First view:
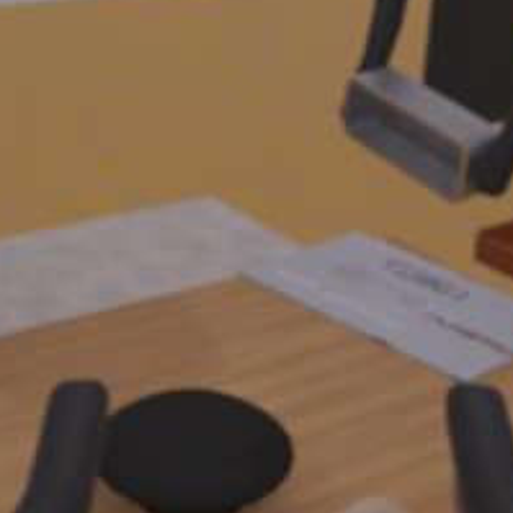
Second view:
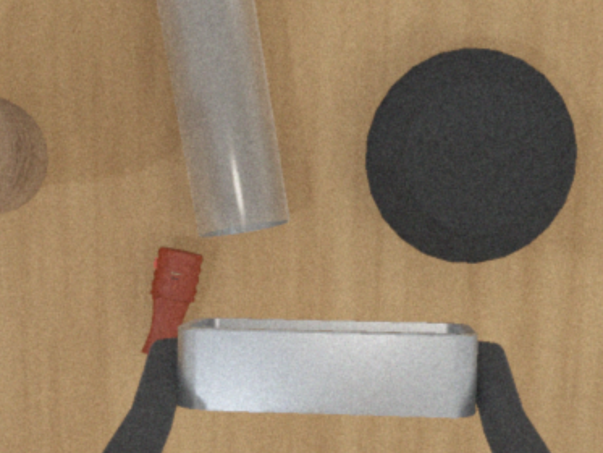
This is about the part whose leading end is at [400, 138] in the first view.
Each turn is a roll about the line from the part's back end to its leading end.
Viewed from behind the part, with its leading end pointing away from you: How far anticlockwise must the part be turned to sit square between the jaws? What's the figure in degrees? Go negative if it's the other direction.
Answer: -5
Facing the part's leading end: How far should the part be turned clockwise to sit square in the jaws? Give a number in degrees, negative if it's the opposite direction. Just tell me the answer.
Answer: -5
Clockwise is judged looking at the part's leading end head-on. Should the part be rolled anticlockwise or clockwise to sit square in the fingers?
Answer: Anticlockwise
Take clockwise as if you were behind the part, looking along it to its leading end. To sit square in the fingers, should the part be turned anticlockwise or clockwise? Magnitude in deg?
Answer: Clockwise, 5 degrees
